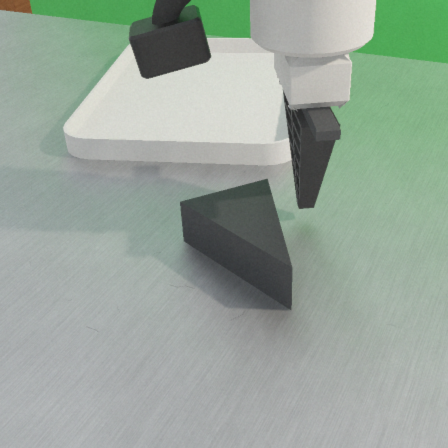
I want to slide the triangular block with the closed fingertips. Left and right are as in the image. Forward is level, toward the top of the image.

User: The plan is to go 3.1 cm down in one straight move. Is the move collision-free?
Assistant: No
